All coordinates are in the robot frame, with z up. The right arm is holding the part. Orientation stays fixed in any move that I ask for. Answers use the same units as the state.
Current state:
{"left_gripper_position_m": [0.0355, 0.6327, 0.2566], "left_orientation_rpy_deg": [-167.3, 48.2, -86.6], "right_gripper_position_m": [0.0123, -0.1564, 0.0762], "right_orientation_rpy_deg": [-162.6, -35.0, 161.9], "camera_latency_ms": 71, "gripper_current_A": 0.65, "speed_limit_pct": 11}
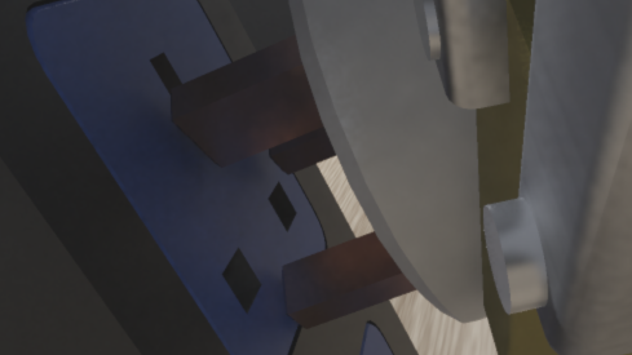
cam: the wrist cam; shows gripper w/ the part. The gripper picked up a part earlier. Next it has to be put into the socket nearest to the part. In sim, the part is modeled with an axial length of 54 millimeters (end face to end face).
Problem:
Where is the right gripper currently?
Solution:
[0.0123, -0.1564, 0.0762]
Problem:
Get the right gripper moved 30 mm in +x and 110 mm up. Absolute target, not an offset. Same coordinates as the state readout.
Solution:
[0.0423, -0.1564, 0.1862]
